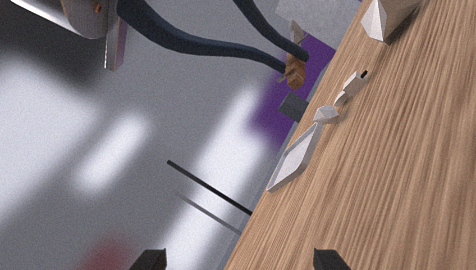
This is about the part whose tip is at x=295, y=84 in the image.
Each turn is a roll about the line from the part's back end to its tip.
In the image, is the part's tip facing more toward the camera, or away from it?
Toward
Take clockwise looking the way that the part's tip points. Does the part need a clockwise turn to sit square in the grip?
Yes
